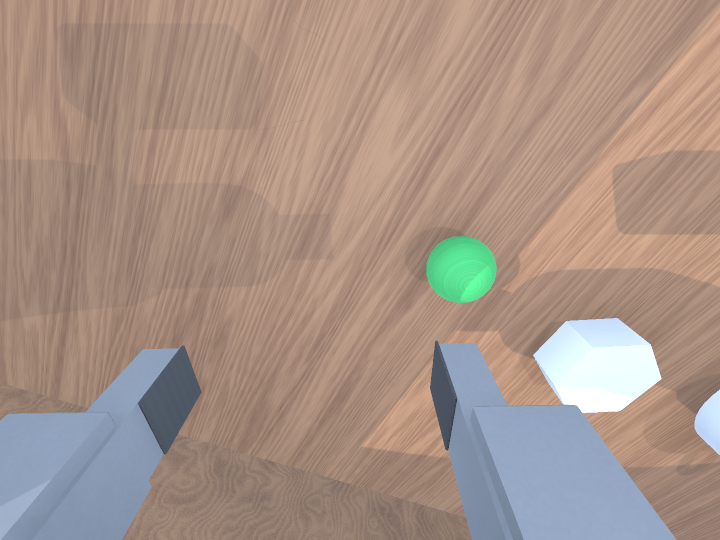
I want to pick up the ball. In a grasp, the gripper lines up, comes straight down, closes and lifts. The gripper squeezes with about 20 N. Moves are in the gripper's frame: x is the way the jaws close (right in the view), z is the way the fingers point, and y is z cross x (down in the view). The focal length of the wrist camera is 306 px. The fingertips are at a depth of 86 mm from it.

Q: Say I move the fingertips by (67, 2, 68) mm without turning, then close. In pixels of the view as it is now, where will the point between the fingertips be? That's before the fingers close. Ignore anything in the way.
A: (472, 263)

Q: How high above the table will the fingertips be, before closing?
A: 31 mm

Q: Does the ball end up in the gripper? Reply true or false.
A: false

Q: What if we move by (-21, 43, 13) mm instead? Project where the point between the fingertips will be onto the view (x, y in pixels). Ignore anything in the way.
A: (274, 427)

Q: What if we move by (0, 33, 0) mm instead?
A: (321, 441)
